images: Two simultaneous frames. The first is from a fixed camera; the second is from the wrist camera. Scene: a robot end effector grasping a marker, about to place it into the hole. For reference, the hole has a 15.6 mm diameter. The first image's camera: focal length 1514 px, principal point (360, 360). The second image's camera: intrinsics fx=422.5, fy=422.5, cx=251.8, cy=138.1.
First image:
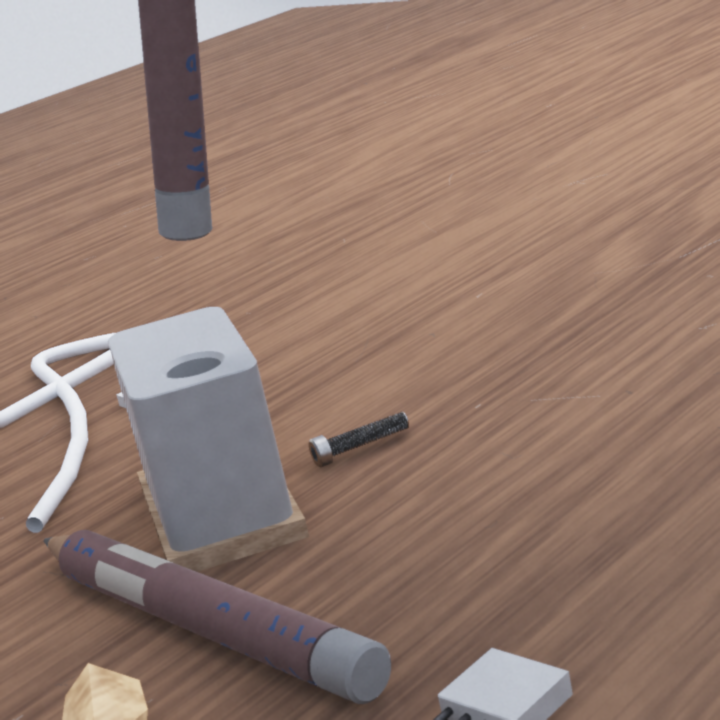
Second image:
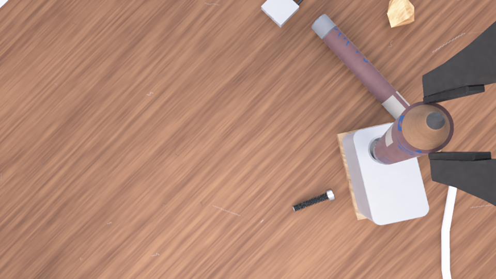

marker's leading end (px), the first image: (185, 233)
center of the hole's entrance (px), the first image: (192, 364)
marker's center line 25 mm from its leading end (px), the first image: (178, 143)
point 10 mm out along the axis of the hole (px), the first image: (183, 331)
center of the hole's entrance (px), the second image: (382, 149)
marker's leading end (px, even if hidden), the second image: (386, 151)
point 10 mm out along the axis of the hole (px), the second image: (386, 148)
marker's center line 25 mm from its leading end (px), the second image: (391, 148)
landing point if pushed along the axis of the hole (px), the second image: (371, 152)
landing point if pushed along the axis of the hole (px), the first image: (216, 356)
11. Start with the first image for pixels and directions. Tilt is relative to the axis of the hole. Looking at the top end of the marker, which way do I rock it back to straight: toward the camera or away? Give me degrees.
Away from the camera, 3°
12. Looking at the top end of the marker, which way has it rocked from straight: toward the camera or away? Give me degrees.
Toward the camera, 3°
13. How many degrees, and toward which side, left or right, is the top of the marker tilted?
9 degrees, right
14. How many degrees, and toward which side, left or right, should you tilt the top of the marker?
9 degrees, left
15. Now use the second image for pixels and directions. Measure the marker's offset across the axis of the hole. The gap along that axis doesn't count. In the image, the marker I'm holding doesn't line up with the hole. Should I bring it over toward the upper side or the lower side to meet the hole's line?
upper
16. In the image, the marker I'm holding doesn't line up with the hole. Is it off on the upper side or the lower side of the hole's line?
lower
